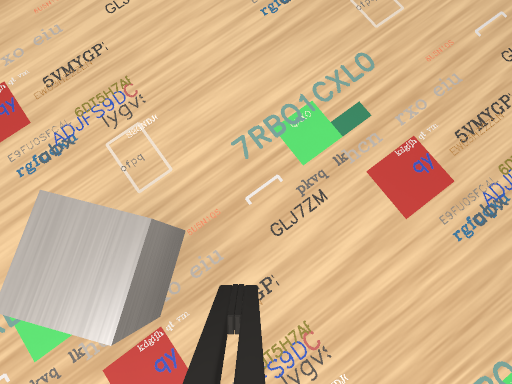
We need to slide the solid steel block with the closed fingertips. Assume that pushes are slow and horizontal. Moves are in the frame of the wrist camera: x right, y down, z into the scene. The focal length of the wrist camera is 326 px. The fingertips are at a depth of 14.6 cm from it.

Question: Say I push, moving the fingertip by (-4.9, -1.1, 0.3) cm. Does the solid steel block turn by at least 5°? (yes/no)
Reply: no

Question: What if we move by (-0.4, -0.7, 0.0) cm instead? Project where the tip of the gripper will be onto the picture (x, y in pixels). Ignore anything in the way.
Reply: (230, 276)

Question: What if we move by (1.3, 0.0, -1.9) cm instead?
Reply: (270, 307)

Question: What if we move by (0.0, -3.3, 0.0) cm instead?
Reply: (238, 217)
